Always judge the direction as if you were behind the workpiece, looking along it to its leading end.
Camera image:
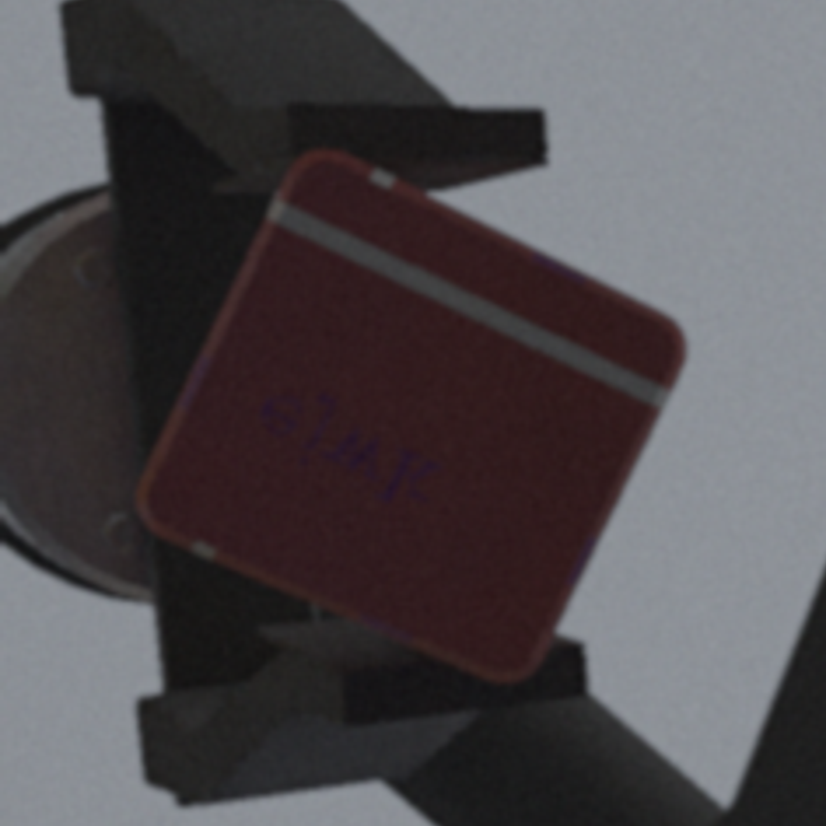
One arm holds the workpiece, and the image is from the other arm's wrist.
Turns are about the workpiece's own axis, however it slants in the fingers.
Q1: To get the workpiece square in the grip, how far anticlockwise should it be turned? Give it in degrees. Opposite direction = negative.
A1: -29

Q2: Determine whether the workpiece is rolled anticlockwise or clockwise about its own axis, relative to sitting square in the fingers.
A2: Anticlockwise
